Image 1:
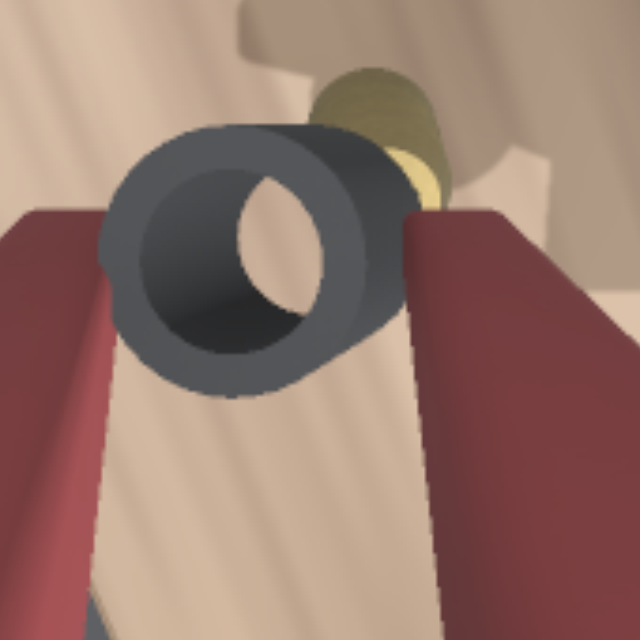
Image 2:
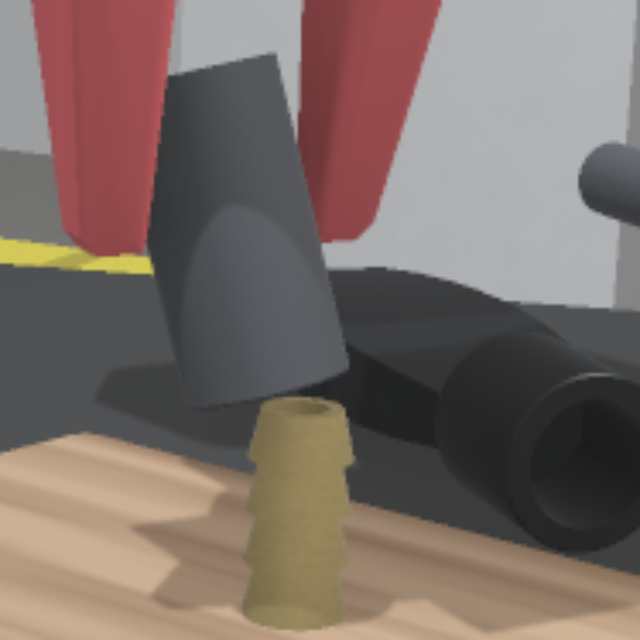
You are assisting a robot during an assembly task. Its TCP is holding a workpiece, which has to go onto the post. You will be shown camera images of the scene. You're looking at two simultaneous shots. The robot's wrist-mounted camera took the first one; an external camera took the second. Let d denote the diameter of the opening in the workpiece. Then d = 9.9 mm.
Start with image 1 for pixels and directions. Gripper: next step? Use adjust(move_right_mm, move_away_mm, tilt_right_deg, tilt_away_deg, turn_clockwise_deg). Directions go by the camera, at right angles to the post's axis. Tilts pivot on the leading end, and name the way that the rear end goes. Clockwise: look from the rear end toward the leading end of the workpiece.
adjust(4.8, -1.0, 8, 15, 0)
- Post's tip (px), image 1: (384, 203)
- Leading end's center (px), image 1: (313, 238)
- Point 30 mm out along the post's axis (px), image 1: (410, 355)
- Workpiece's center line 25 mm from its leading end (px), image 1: (240, 259)
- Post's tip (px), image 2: (303, 407)
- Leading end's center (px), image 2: (268, 388)
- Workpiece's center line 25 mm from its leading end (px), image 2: (200, 104)
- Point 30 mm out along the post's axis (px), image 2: (319, 68)
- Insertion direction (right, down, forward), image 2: [-0.06, 0.97, 0.23]
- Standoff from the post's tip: 2.6 mm
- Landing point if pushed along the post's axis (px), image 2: (267, 416)
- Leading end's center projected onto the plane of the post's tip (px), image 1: (312, 226)
